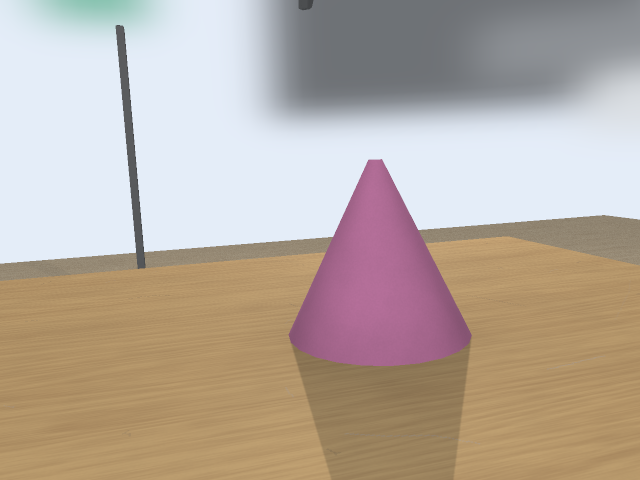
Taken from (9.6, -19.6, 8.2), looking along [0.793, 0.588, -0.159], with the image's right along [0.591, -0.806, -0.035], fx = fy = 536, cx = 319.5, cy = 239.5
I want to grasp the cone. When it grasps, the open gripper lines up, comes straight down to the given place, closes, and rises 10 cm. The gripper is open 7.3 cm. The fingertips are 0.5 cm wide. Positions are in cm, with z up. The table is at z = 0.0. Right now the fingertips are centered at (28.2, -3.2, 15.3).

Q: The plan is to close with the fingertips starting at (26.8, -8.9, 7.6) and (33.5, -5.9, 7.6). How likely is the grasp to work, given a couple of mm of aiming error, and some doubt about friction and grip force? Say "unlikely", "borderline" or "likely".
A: borderline
